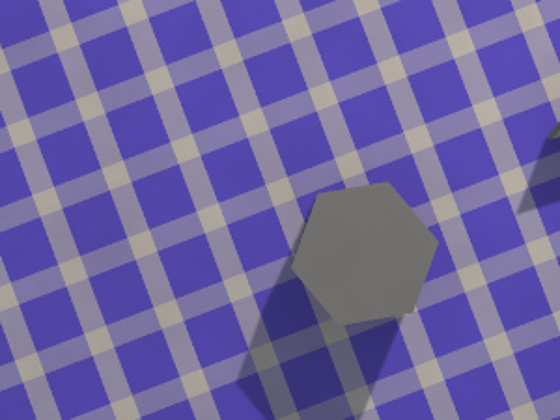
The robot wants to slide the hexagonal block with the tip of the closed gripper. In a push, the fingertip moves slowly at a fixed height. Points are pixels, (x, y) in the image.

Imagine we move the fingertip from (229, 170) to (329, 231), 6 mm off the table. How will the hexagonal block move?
It slides along with almost no turn.
